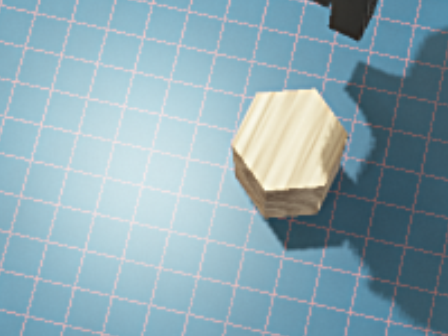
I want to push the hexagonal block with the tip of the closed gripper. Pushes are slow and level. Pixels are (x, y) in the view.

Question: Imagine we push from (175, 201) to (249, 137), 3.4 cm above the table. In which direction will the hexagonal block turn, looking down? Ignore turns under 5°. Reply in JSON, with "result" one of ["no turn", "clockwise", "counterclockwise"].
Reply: {"result": "clockwise"}
